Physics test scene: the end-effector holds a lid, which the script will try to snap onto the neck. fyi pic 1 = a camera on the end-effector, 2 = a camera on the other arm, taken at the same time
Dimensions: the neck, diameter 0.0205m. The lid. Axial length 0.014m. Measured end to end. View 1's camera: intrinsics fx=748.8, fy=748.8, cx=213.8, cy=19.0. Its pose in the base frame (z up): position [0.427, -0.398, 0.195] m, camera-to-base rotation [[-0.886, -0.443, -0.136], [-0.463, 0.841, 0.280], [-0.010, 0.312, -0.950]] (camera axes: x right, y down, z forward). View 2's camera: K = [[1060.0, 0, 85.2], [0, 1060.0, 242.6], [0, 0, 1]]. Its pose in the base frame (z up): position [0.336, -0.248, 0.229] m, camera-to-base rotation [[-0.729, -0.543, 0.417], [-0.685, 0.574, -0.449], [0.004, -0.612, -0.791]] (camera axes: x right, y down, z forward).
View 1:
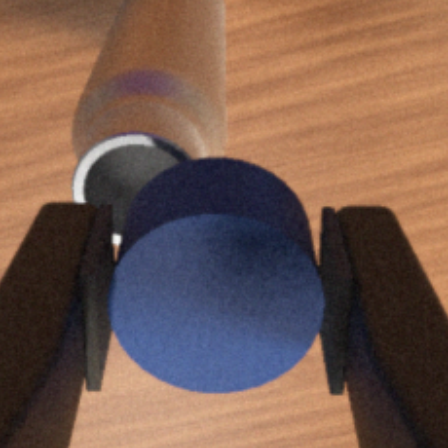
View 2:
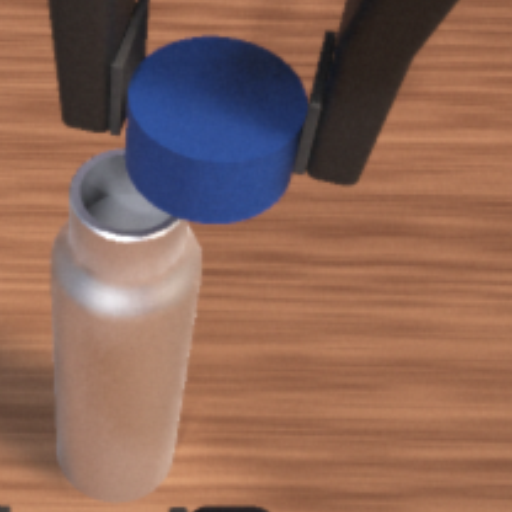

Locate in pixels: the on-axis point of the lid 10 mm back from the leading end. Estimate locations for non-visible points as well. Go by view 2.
(214, 115)
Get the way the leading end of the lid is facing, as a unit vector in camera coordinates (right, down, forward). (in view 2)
[0.00, 0.61, 0.79]
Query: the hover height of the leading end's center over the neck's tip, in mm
12 mm
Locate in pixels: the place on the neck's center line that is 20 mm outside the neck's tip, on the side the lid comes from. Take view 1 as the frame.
(120, 275)
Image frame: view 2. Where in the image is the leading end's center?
(208, 160)
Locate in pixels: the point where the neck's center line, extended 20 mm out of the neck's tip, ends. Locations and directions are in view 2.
(134, 106)
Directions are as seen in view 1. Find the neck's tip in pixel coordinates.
(137, 193)
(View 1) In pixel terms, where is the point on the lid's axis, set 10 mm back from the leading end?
(216, 286)
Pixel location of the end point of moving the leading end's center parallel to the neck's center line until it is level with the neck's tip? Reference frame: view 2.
(201, 207)
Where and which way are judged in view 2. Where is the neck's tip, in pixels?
(130, 191)
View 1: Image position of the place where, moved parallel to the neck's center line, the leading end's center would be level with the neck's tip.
(217, 194)
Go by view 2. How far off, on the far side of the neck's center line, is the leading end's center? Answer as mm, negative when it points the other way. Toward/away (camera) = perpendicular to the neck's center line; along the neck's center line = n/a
-2
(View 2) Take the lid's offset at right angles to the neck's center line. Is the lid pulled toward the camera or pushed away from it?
pulled
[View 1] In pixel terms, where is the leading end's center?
(216, 239)
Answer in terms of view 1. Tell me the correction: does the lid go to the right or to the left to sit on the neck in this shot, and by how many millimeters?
To the left, 12 millimeters
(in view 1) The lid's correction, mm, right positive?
-12 mm
